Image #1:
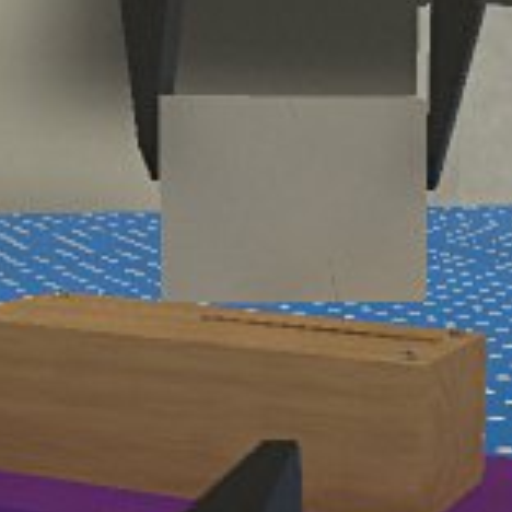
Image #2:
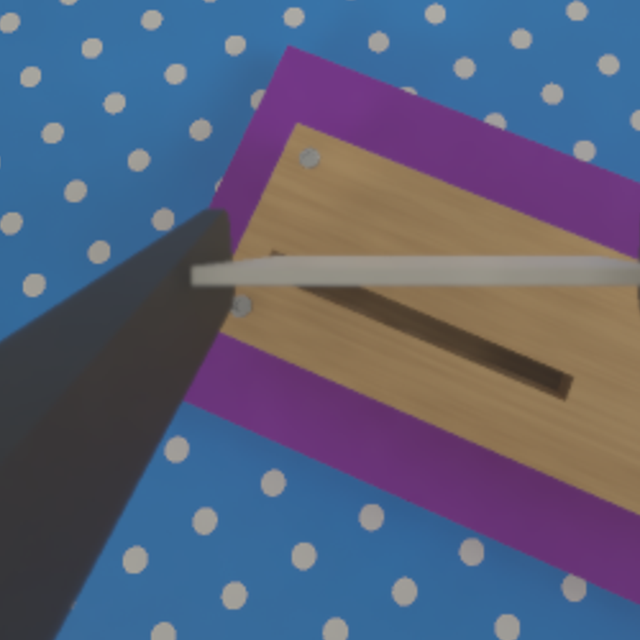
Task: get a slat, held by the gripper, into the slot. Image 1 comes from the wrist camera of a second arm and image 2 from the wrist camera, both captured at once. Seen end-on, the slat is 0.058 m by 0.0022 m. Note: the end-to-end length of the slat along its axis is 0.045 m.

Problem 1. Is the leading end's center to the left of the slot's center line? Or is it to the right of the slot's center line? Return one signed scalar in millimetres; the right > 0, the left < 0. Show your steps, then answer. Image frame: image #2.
Leading end at (438, 262), slot at (415, 323)
Gap along the axis ≈ 7.9 mm
Pushed straight in, it lands at (441, 264)
Its miss has a component of 24.6 px to the right
Scale that way ≈ 5.41 px/mm
Offset = 24.6 / 5.41 = 4.5 mm
Final answer: 4.5
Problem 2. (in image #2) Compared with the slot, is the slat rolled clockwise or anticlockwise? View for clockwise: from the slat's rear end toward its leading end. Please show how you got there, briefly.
Across its leading end, its midline runs from (275, 262) to (599, 262)
Matched to the slot, that would run from (290, 201) to (589, 324)
So it's rolled about 22° anticlockwise
Final answer: Anticlockwise
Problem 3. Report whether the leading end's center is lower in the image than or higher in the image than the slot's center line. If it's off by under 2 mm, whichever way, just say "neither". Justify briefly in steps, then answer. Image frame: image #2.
Leading end at (438, 262), slot at (415, 323)
Gap along the axis ≈ 7.9 mm
Pushed straight in, it lands at (441, 264)
Its miss has a component of 58.8 px toward the top of the picture
Scale that way ≈ 5.6 px/mm
Offset = 58.8 / 5.6 = 10.5 mm
Final answer: Higher
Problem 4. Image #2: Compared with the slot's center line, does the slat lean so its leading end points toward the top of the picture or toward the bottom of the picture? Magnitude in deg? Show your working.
Leading end at (438, 262)
30 mm back along its center line: (433, 270)
If it were straight, that would be at (426, 252)
The difference has a component of 18.4 px toward the bottom of the picture
At about 7.23 px/mm, that's 18.4 / 7.23 = 2.5 mm
Its rear end leans asin(2.5 / 30) = 5° that way, so its leading end points toward the top of the picture
Final answer: 5 deg up
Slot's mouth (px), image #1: (318, 329)
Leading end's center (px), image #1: (294, 302)
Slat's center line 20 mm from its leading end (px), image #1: (294, 211)
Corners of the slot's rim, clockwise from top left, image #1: (197, 318), (207, 315), (444, 339), (437, 343)
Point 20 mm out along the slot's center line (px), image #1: (320, 242)
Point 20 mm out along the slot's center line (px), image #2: (404, 326)
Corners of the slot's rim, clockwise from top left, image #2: (272, 249), (574, 376), (565, 401), (261, 272)
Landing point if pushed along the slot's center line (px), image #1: (293, 337)
